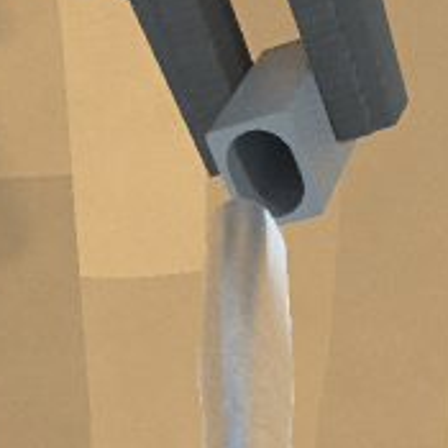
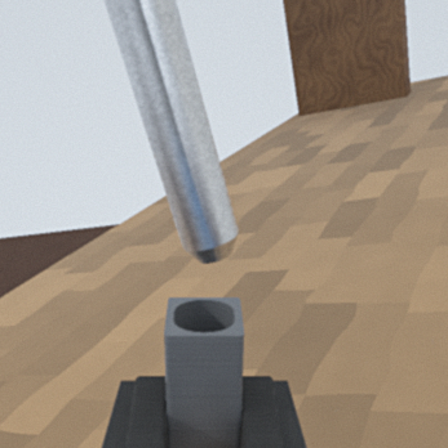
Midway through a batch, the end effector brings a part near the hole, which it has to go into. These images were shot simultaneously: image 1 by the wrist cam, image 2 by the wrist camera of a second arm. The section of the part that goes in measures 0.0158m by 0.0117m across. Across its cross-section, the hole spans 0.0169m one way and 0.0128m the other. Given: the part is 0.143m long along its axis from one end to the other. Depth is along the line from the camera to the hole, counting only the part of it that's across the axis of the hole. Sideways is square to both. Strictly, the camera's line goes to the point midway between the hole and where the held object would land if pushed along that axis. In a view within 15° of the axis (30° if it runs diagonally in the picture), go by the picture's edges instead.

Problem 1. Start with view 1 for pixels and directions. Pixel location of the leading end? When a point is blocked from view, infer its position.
(246, 231)
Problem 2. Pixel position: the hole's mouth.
(265, 174)
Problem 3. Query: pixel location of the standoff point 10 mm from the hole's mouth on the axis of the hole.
(250, 201)
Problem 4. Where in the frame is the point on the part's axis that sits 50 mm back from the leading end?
(246, 373)
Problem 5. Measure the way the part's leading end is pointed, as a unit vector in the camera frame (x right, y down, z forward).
[0.00, -0.58, 0.82]
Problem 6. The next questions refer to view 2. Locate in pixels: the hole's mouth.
(204, 315)
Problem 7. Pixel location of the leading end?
(215, 254)
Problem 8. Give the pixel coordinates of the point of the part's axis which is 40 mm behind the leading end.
(153, 44)
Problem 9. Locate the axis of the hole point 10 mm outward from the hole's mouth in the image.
(204, 269)
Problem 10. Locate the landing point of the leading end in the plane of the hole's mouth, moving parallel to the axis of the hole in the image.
(214, 306)
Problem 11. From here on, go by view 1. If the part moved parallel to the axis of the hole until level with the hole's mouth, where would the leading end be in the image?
(263, 200)
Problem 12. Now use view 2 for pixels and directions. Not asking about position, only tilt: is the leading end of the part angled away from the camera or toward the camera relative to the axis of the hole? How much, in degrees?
0.0 degrees
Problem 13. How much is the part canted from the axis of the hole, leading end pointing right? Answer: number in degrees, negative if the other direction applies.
16.4
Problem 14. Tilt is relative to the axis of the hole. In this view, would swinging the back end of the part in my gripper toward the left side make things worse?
Yes
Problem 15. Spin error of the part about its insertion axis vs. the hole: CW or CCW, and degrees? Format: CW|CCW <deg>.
CCW 4.7
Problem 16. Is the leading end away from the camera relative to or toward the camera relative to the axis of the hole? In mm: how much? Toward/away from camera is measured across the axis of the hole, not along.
away, 4.6 mm
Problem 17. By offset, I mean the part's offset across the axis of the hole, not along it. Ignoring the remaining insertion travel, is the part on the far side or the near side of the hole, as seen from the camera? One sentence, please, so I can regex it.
It is on the far side.
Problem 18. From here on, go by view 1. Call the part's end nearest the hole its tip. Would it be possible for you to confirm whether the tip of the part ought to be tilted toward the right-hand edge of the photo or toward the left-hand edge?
It ought to be tilted toward the right-hand edge.
